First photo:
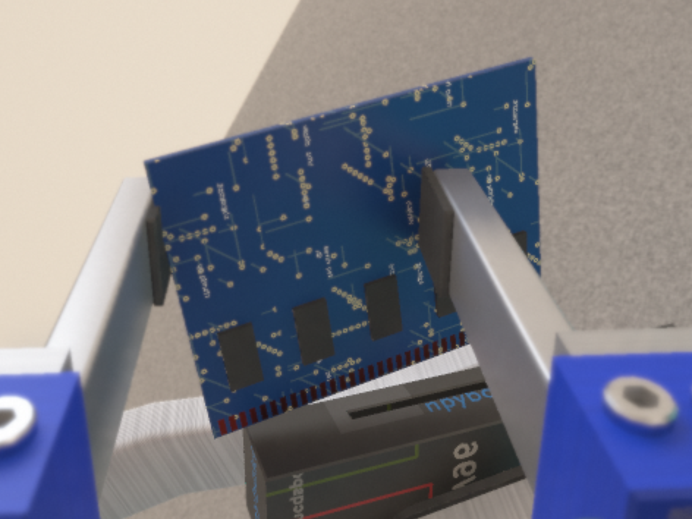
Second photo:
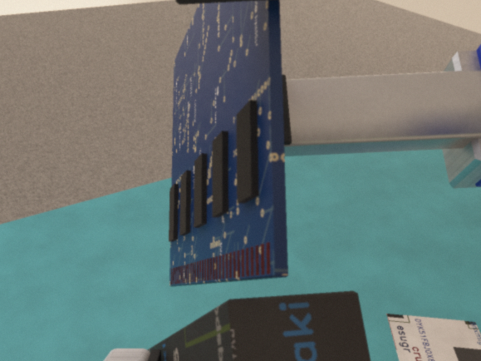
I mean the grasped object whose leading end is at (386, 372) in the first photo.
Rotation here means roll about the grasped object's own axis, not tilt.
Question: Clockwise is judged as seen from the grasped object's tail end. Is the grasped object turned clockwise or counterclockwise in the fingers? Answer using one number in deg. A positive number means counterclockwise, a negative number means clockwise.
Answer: +17
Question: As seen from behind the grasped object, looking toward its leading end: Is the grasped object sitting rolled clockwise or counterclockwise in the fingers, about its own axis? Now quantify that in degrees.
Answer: Counterclockwise, 17°
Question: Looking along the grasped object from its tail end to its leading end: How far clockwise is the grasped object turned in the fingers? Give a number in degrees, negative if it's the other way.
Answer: -17
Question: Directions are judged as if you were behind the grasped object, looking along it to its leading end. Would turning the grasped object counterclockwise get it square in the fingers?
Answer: No
